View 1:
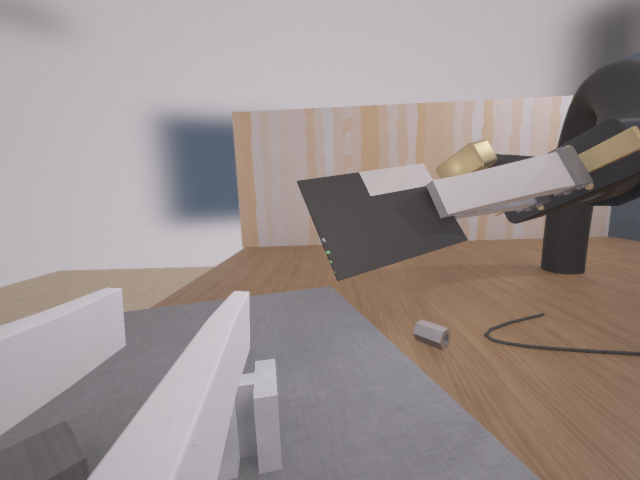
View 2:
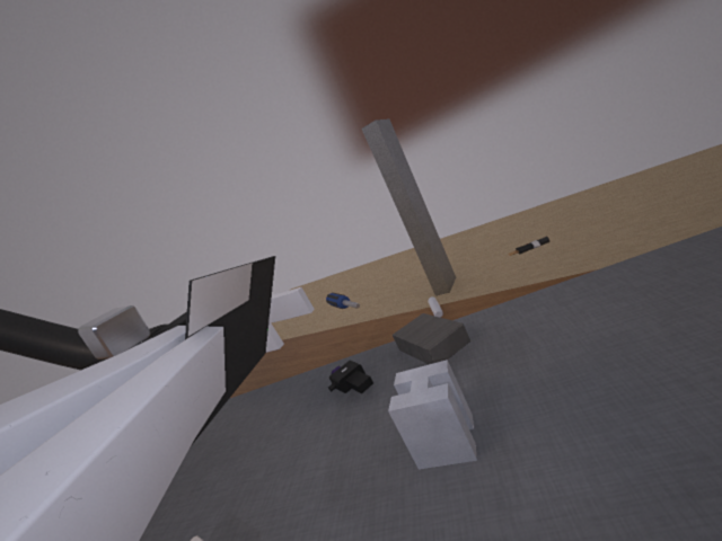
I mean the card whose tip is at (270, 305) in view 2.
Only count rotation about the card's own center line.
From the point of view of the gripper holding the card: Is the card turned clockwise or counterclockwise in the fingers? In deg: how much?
clockwise, 6°
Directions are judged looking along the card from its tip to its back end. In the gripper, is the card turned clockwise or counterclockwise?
counterclockwise
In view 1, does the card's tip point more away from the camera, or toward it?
toward
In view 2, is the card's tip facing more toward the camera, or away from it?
away
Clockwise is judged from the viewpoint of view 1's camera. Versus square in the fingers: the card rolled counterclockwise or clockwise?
counterclockwise
